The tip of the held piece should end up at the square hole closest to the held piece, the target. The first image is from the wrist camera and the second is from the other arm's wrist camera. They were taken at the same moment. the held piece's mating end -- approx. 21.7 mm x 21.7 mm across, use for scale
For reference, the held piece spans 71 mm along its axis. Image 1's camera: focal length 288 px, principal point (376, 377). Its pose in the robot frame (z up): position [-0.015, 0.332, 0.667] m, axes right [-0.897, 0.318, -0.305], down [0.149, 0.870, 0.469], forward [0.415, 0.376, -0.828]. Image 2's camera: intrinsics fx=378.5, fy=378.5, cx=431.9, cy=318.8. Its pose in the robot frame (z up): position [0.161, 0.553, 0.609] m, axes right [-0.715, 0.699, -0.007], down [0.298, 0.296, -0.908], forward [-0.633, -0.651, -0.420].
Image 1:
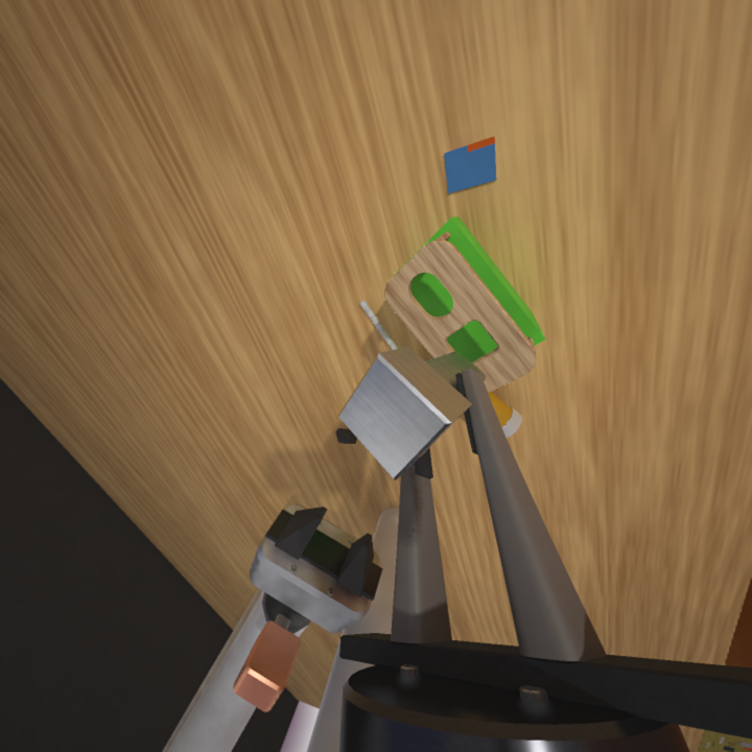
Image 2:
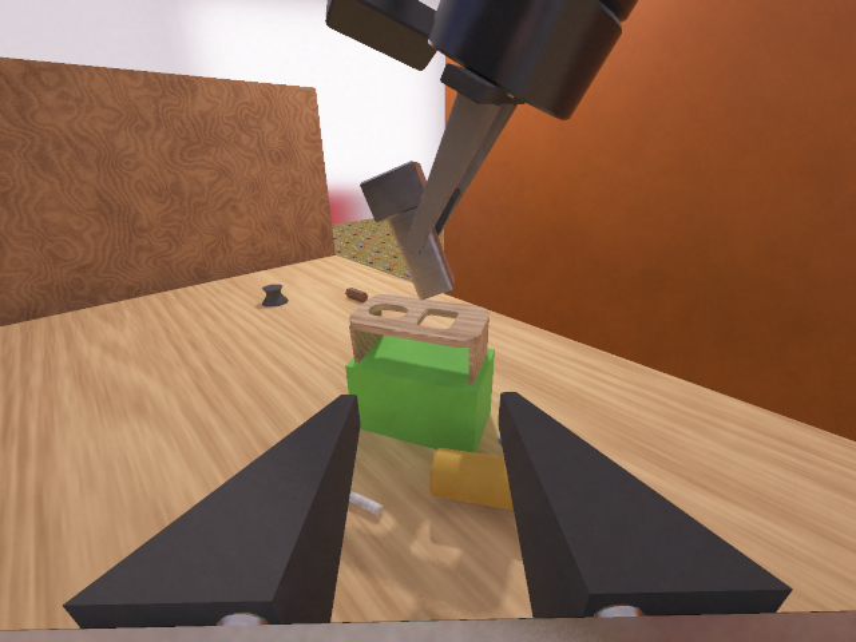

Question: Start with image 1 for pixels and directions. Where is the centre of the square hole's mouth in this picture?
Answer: (470, 345)
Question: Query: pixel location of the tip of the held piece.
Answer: (458, 377)
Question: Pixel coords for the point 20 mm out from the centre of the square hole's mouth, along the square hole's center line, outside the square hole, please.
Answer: (466, 361)
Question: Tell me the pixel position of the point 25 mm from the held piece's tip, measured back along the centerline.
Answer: (440, 388)
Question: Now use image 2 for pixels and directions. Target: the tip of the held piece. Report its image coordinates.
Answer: (437, 290)
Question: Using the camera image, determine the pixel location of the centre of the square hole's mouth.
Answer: (437, 317)
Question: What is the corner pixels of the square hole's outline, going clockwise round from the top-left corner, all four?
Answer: (427, 308), (458, 312), (448, 328), (414, 323)
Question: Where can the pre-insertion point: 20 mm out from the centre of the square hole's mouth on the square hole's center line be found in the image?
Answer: (436, 289)
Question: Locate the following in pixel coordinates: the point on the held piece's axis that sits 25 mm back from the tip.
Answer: (422, 251)
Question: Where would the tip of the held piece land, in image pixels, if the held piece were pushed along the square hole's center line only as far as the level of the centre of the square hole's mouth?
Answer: (438, 324)
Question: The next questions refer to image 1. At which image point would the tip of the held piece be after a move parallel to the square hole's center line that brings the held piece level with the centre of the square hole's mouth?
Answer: (463, 357)
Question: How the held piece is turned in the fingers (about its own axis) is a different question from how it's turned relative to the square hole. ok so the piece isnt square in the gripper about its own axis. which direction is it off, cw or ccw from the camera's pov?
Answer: ccw
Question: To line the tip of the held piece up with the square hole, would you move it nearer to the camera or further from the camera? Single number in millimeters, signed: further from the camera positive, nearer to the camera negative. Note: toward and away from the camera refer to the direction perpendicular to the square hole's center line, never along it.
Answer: -8.4
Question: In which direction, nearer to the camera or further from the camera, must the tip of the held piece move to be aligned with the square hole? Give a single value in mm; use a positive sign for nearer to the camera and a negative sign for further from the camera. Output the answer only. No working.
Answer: 8.4
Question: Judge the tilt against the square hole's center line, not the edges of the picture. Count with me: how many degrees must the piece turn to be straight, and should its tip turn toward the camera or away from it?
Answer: 16 degrees, toward the camera.
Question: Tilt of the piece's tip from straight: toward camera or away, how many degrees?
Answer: Away, 16°
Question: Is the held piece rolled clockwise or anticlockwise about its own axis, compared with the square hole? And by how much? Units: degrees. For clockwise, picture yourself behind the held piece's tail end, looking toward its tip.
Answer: anticlockwise, 17 degrees
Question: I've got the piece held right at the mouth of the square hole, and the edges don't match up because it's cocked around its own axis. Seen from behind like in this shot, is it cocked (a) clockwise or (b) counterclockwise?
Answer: b
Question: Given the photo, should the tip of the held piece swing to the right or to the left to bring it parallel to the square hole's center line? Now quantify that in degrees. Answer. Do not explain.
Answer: left, 15 degrees
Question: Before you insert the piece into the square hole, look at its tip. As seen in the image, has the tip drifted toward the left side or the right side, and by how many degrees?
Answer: The right side, 15 degrees
